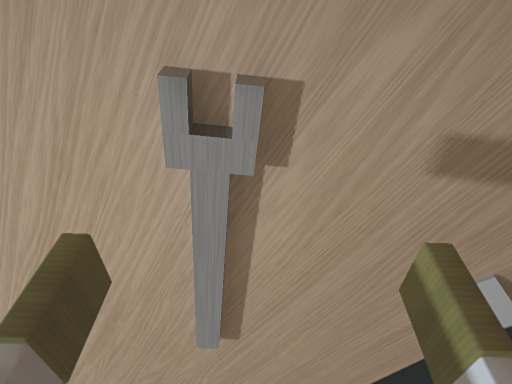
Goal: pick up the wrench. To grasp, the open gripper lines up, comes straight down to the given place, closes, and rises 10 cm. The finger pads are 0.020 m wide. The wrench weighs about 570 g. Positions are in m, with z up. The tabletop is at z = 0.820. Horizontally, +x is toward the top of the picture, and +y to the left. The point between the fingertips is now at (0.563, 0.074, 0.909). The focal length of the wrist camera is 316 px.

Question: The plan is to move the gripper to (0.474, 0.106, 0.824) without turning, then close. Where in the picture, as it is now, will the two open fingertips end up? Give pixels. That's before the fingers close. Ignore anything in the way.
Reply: (145, 243) and (276, 247)

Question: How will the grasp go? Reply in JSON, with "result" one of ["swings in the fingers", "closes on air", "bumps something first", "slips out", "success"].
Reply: {"result": "success"}
